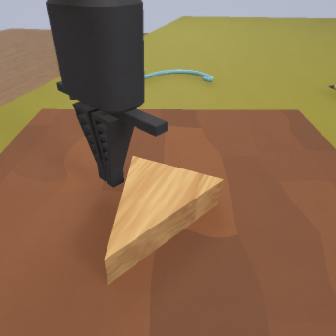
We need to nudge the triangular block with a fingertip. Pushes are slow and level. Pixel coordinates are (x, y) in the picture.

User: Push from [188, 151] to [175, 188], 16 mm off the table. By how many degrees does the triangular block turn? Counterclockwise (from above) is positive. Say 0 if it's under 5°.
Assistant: -18
